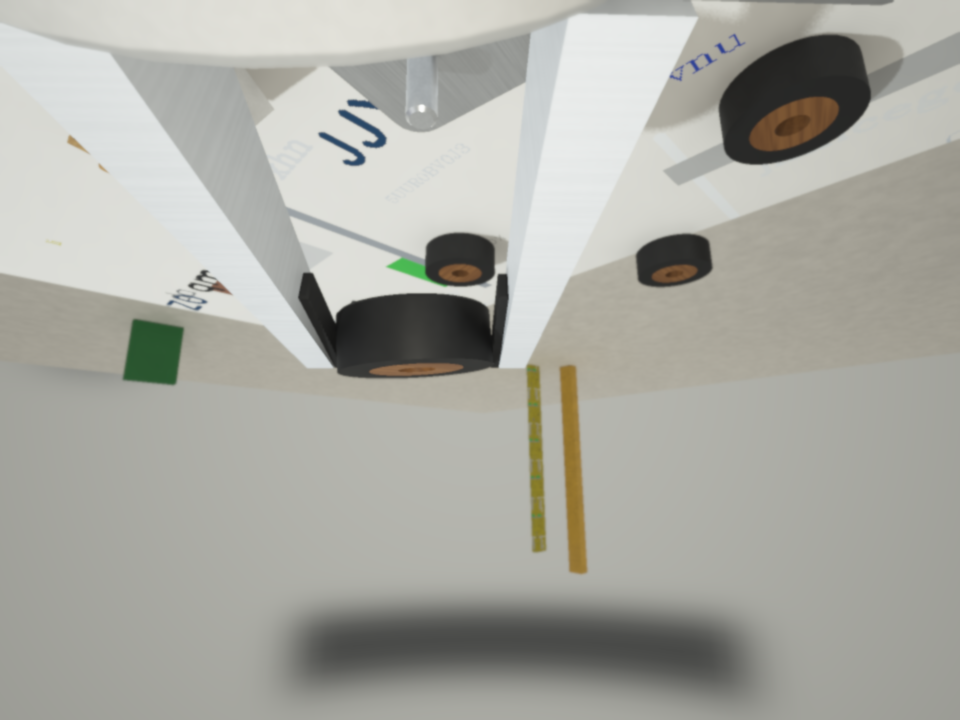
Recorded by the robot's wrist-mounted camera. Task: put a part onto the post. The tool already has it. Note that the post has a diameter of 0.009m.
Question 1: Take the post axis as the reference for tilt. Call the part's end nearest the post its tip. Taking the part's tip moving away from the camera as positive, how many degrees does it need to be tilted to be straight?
5°
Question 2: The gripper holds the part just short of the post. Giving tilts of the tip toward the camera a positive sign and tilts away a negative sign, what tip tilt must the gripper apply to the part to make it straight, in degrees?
-5°
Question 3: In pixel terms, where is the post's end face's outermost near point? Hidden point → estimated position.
[421, 111]
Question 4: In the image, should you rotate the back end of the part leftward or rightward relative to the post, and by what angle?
Leftward, 4°
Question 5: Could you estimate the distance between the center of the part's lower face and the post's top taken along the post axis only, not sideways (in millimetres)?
56.5 mm
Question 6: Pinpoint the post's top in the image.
[421, 120]
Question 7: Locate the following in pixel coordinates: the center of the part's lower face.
[414, 313]
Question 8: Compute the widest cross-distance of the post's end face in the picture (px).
25 px
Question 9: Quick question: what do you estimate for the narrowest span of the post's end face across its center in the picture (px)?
18 px
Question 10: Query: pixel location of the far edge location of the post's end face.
[421, 129]
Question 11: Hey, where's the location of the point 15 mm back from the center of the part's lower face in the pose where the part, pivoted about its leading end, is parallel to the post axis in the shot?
[412, 368]
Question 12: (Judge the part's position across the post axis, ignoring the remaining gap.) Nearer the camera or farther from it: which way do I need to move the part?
Nearer the camera.
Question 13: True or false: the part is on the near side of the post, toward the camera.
False
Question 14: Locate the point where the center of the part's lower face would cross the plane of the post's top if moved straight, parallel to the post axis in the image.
[418, 129]
